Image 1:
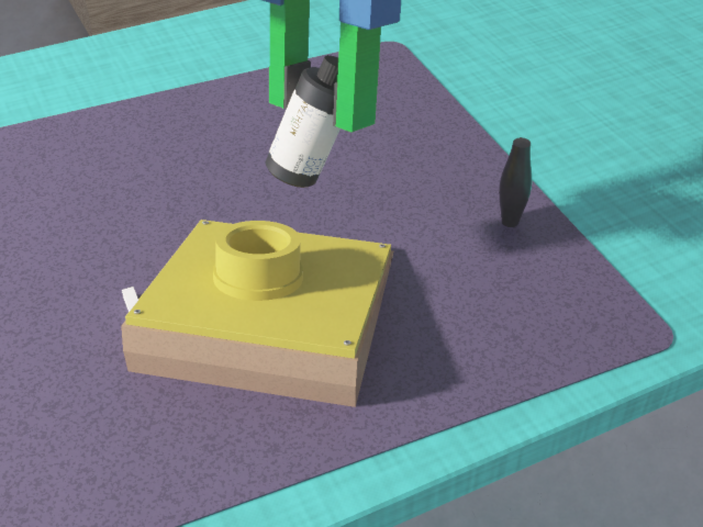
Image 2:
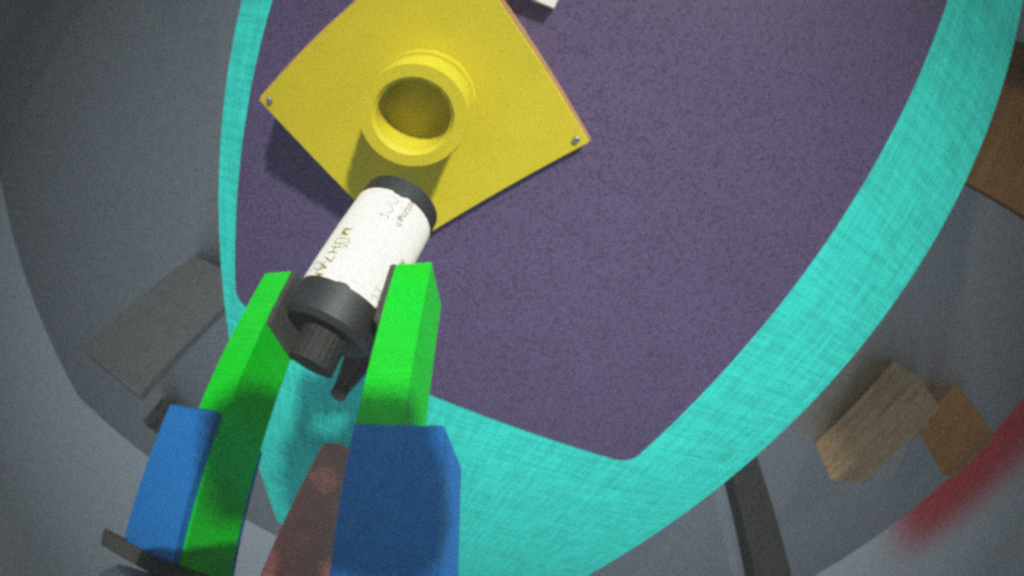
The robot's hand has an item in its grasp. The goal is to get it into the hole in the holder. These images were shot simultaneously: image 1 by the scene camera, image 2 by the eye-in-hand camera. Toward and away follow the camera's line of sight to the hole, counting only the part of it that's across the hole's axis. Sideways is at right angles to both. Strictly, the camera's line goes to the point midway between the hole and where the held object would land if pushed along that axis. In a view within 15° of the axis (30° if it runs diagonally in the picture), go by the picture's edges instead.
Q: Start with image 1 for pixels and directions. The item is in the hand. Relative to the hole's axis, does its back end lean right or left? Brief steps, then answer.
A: Leading end at (290, 173)
50 mm back along its center line: (319, 105)
If it were straight, that would be at (291, 98)
The difference has a component of 27.7 px right
At about 1.64 px/mm, that's 27.7 / 1.64 = 16.9 mm
Its back end leans asin(16.9 / 50) = 20° that way, so its leading end points left
Answer: Right
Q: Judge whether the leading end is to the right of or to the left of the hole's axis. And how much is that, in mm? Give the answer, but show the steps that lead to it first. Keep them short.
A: Leading end at (290, 173), hole at (258, 239)
Gap along the axis ≈ 38.1 mm
Pushed straight in, it lands at (288, 227)
Its miss has a component of 30.4 px right
Scale that way ≈ 1.55 px/mm
Offset = 30.4 / 1.55 = 19.6 mm
Answer: Right, 19.6 mm
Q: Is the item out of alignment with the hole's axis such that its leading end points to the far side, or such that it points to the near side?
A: Far side
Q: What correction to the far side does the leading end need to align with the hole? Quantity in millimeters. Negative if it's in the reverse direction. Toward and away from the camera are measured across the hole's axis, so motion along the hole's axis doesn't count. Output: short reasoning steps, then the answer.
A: Image 1: leading end at (290, 173), hole at (258, 239)
Image 2: leading end at (402, 203), hole at (412, 117)
Let g be the gap along the axis, d the offset away from image 1's camera, and s the offset to the right in image 1
s ≈ 19.7 mm
In image 1 it looks 41.8 mm out along the axis: 0.89 g + 0.45 d - 0.01 s = 41.8
In image 2 it looks 15.3 mm across the axis (right is positive): 0.99 d - 0.12 s = 15.3
Solving: g = 38.2 mm, d = 17.8 mm
Answer: -17.8
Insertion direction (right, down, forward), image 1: [-0.05, 0.88, 0.48]
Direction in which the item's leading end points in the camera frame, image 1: [-0.39, 0.78, 0.49]
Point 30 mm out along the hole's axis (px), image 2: (398, 140)
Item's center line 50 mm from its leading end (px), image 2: (347, 295)
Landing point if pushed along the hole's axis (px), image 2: (417, 165)
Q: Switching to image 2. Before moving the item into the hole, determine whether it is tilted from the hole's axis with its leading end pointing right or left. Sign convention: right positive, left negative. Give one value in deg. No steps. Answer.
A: 8
